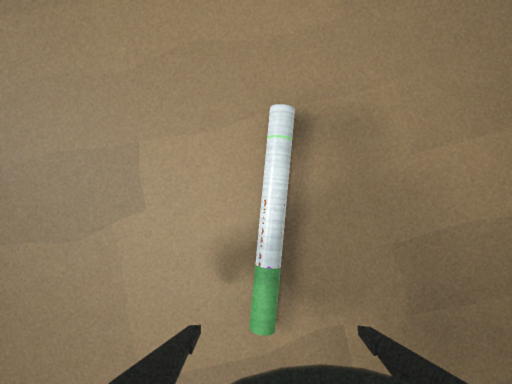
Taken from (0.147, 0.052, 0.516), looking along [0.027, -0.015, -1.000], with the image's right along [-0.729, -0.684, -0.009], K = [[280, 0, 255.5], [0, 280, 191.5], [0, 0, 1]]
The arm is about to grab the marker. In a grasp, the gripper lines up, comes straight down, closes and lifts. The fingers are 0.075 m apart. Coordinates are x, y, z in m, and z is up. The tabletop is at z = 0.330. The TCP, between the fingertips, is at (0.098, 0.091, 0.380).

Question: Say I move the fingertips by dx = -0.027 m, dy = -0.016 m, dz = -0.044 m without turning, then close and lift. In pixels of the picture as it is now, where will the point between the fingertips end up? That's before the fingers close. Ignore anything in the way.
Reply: (322, 309)

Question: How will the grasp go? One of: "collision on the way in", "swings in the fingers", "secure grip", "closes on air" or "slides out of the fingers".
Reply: collision on the way in

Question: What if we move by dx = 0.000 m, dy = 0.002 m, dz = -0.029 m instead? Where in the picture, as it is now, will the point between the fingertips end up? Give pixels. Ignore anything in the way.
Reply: (272, 309)

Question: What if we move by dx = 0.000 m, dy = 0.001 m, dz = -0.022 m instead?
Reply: (274, 313)
